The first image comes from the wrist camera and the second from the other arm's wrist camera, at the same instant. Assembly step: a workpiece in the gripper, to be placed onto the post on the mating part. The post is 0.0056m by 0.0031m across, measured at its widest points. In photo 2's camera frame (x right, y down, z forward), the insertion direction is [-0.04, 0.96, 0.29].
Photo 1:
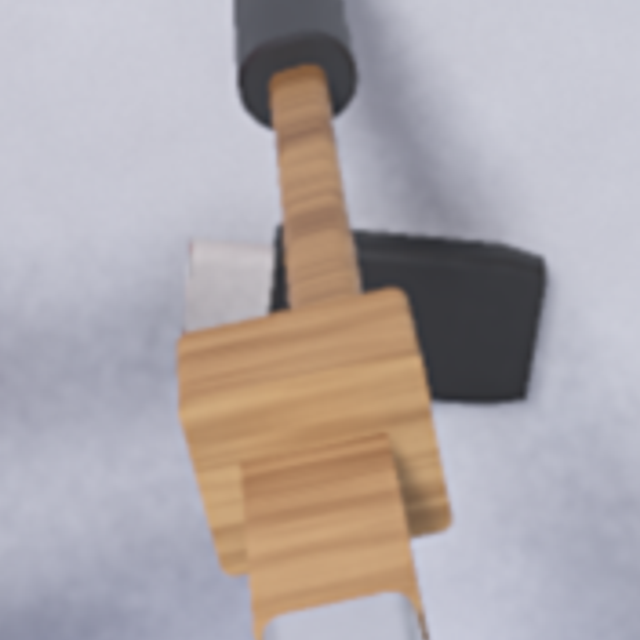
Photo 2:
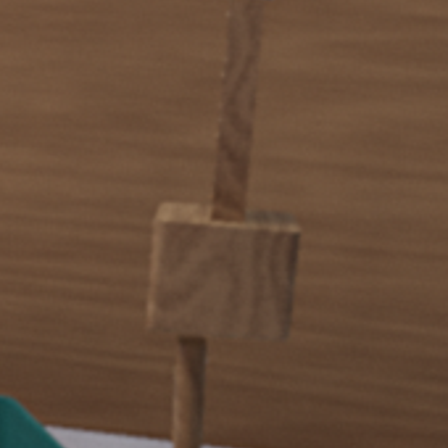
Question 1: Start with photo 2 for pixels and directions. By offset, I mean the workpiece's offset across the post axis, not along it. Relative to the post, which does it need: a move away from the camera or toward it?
away
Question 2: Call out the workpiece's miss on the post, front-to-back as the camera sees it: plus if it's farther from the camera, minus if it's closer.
-2.4 mm
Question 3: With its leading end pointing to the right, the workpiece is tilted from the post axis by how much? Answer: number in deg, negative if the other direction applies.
-2
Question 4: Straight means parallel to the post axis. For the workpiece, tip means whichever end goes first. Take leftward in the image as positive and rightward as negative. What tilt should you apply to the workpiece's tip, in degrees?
-2°
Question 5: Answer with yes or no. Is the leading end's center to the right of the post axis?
yes
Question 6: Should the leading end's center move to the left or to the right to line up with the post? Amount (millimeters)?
2.6 mm left
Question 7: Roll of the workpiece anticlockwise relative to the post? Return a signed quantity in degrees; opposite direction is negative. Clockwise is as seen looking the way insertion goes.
-4
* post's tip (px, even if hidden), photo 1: (331, 341)
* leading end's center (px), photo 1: (309, 396)
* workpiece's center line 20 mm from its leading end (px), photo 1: (328, 534)
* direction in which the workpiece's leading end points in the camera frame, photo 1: [-0.11, -0.55, 0.83]
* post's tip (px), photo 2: (192, 340)
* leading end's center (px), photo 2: (217, 320)
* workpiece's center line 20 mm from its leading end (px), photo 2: (235, 127)
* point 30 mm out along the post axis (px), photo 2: (205, 51)
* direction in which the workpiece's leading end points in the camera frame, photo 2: [-0.08, 0.96, 0.28]
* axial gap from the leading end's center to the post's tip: 2.8 mm
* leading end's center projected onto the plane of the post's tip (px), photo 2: (216, 346)
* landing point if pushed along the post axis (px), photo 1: (307, 380)
